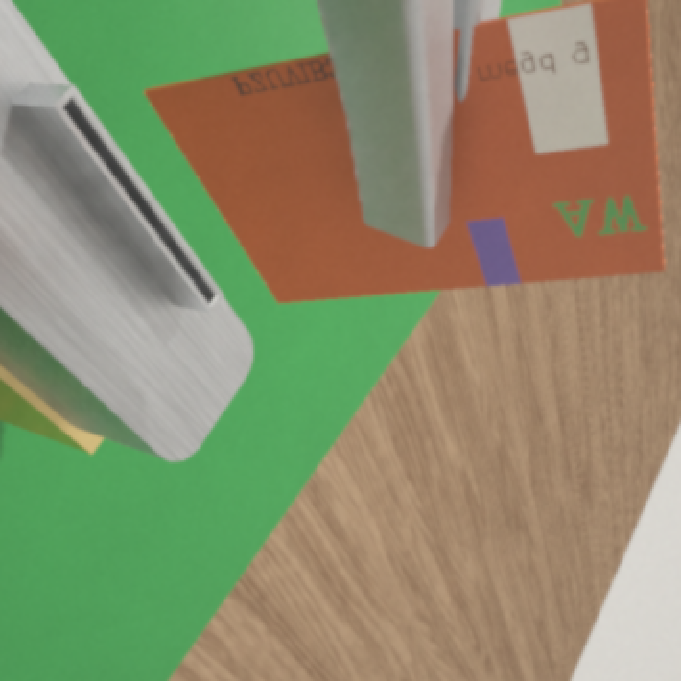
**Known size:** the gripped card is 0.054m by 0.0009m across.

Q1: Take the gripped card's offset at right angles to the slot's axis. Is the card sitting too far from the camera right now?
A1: No
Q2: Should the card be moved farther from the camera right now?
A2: Yes
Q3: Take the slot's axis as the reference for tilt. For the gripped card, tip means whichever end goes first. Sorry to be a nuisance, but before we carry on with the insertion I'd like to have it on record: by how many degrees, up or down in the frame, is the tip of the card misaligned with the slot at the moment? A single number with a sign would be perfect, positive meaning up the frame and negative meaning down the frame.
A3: -13°
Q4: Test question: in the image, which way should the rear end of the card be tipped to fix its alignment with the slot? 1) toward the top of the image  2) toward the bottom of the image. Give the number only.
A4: 2
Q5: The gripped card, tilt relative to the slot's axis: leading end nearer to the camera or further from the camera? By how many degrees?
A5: 11 degrees nearer
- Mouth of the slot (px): x=151, y=214
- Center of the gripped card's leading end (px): x=219, y=210
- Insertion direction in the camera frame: [-0.86, -0.25, 0.45]
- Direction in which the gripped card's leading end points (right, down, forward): [-0.94, 0.01, 0.34]
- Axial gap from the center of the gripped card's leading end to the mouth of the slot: 2.32 cm
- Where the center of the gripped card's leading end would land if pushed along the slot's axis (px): x=141, y=199
